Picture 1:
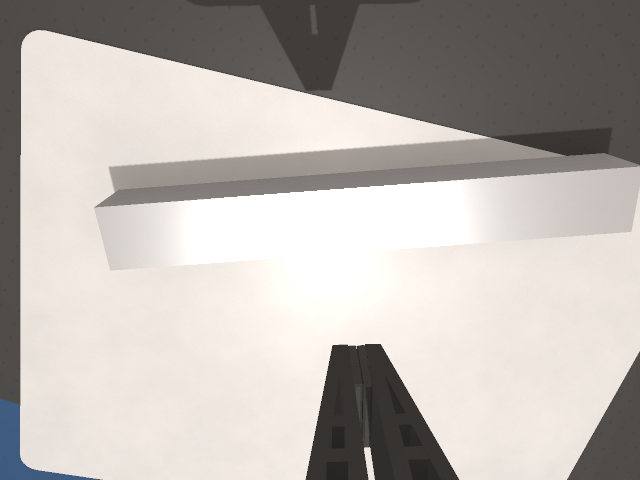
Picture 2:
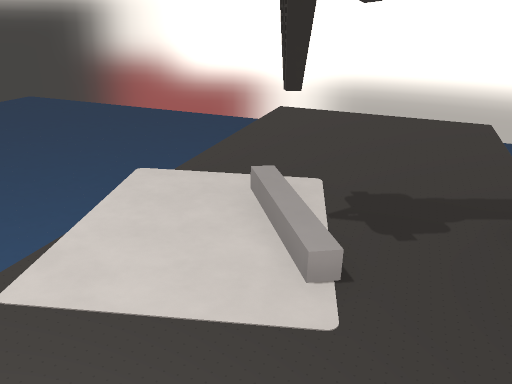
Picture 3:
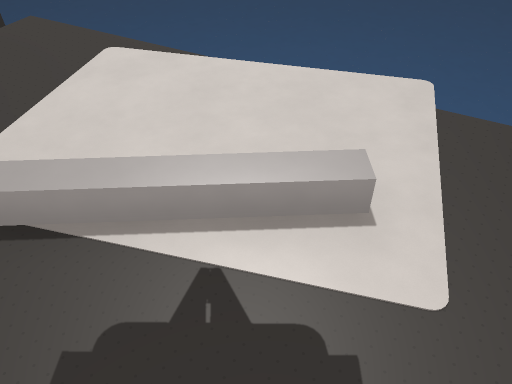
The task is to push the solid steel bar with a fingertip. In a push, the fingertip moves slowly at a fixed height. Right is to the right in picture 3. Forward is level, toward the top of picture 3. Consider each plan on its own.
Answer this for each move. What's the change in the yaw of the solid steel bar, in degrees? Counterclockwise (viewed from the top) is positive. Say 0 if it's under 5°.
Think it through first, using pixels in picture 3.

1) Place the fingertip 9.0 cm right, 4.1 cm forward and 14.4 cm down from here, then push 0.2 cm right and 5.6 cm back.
Center of mass: (184, 186)
Path: (327, 159) to (340, 209)
Looking along the push, its line passes 10.9 cm left of the center of mass.
Pushing on the left turns it clockwise.
Answer: -17

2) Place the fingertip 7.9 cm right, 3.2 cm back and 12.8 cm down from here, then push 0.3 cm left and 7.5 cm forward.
Center of mass: (184, 186)
Path: (326, 209) to (311, 140)
Looking along the push, its line passes 9.5 cm right of the center of mass.
Pushing on the right turns it counterclockwise.
Answer: 23

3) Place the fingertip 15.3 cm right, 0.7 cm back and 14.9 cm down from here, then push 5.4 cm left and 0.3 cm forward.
Center of mass: (184, 186)
Path: (423, 204) to (347, 202)
Looking along the push, its line passes 0.1 cm right of the center of mass.
That leaves almost no lever to turn it.
Answer: 0

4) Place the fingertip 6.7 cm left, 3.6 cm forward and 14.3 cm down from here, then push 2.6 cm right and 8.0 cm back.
Center of mass: (184, 186)
Path: (127, 164) to (140, 241)
Looking along the push, its line passes 3.7 cm right of the center of mass.
Pushing on the right turns it counterclockwise.
Answer: 30

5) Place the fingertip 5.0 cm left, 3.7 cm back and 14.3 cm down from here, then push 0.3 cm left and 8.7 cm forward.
Center of mass: (184, 186)
Path: (129, 234) to (149, 153)
Looking along the push, its line passes 3.3 cm left of the center of mass.
Pushing on the left turns it clockwise.
Answer: -32

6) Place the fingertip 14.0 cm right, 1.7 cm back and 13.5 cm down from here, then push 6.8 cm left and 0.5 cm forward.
Center of mass: (184, 186)
Path: (414, 201) to (312, 198)
Looking along the push, its line passes 0.9 cm left of the center of mass.
The fingertip meets that side 84° from head-on, so it slides along it, and the force ends up near the center of mass.
Answer: 0
